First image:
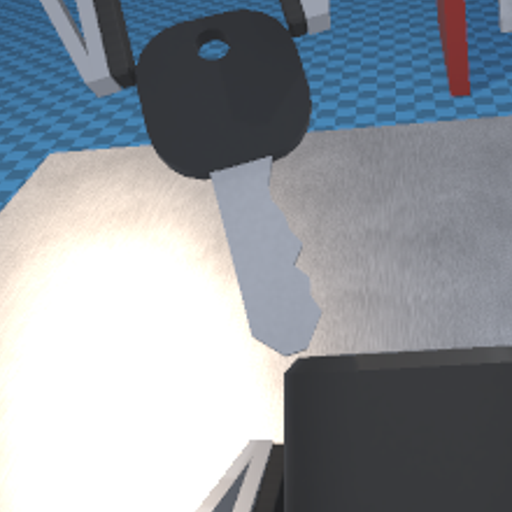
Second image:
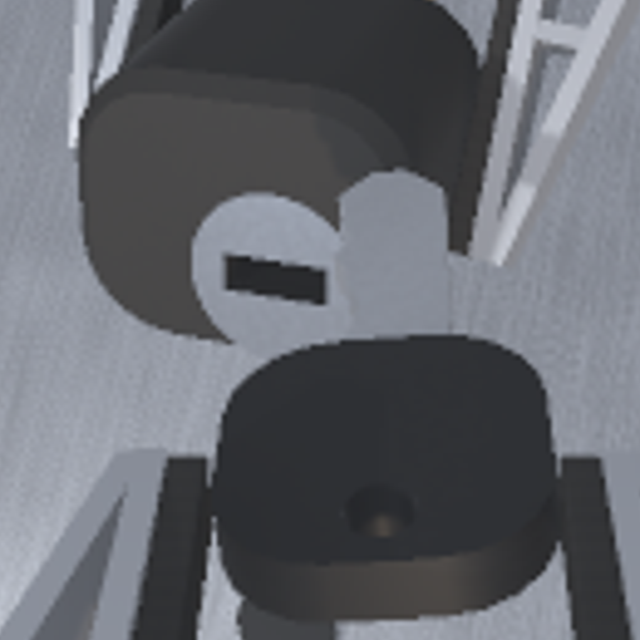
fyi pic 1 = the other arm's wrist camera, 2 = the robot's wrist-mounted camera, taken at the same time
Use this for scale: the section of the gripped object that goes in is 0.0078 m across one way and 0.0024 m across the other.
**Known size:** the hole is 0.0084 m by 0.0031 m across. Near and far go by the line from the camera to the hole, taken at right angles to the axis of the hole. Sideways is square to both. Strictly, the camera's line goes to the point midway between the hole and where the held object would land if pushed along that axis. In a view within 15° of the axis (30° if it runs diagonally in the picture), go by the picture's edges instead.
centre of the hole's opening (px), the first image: (386, 352)
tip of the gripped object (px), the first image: (296, 352)
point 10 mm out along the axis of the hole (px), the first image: (383, 263)
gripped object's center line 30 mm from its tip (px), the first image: (225, 93)
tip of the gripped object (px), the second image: (391, 186)
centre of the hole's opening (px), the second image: (274, 279)
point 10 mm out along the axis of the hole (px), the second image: (225, 352)
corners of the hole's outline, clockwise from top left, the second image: (222, 252), (326, 268), (328, 306), (224, 289)
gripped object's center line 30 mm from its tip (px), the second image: (385, 464)
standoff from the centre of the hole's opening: 0.5 mm
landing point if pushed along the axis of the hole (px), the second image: (392, 183)
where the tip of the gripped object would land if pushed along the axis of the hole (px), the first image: (296, 357)
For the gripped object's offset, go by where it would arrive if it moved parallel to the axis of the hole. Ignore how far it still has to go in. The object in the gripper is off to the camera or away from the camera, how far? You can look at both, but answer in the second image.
To the camera, 12.8 mm.
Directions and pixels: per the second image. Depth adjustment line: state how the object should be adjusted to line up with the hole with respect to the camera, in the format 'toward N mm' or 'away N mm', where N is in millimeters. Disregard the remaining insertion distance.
away 12.8 mm
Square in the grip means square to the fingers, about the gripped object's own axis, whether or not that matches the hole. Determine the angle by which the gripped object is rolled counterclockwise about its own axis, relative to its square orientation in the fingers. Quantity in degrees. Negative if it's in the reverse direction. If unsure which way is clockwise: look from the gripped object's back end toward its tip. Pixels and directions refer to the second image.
+5
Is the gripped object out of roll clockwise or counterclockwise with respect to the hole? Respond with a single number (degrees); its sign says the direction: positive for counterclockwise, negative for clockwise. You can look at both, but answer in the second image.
+5
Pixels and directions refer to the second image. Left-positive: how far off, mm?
-3.4 mm
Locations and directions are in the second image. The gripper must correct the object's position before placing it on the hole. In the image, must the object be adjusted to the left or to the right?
To the left
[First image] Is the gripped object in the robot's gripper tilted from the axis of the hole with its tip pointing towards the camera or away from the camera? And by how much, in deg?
towards, 3 degrees
